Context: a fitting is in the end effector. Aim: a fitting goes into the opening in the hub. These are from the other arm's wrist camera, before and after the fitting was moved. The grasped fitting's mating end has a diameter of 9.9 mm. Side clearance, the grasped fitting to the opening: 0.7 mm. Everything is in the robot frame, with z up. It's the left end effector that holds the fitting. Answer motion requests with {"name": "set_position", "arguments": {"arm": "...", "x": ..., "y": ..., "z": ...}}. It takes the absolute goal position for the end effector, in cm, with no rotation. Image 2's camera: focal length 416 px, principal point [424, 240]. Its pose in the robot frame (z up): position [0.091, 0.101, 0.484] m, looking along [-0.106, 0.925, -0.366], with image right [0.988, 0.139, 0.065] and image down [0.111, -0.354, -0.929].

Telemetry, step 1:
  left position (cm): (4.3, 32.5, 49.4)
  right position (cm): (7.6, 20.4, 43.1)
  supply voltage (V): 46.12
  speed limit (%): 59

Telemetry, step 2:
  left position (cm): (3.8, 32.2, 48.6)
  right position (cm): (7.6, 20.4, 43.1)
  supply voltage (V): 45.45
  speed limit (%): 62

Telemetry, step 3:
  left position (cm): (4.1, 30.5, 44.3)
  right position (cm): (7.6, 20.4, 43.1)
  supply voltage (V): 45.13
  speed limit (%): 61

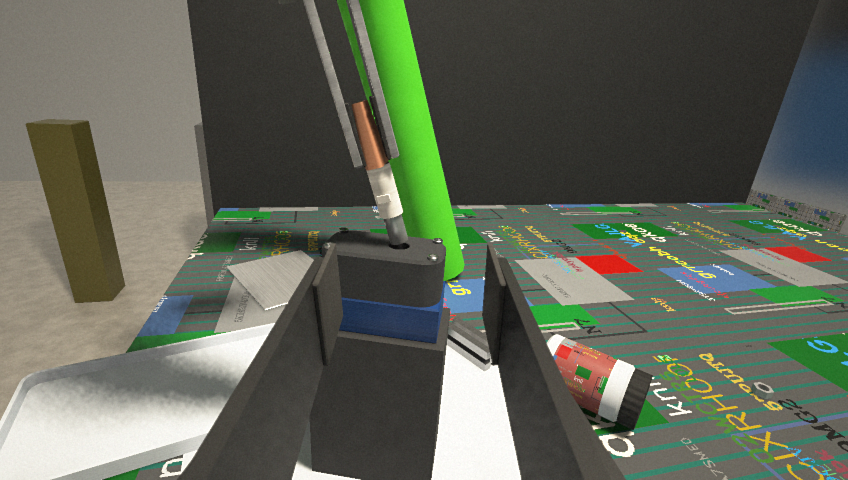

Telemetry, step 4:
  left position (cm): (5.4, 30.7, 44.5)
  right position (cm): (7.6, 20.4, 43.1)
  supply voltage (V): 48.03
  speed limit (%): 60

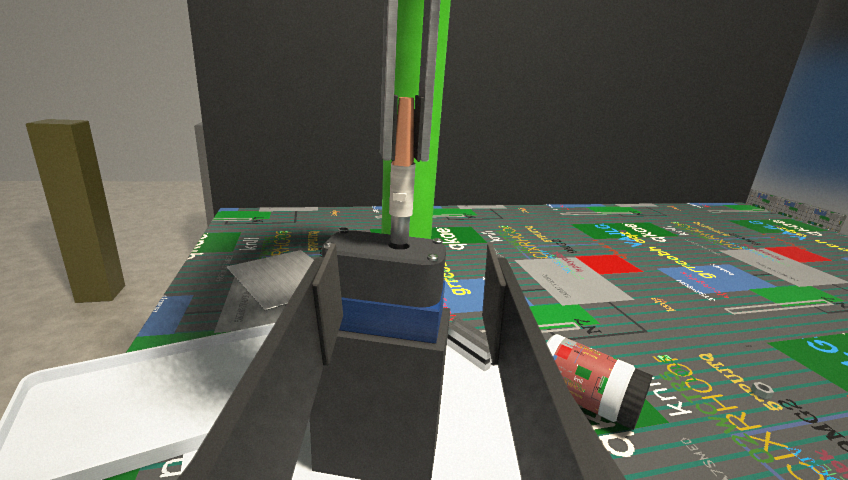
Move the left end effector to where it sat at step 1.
{"name": "set_position", "arguments": {"arm": "left", "x": 4.3, "y": 32.5, "z": 49.4}}
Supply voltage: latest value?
48.03 V
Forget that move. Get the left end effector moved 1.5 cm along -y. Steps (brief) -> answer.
Now at (5.4, 30.7, 44.5)
Move by (0.0, -1.5, 0.0)
x: 5.4 + 0.0 = 5.4
y: 30.7 - 1.5 = 29.2
z: 44.5 + 0.0 = 44.5
So: {"name": "set_position", "arguments": {"arm": "left", "x": 5.4, "y": 29.2, "z": 44.5}}
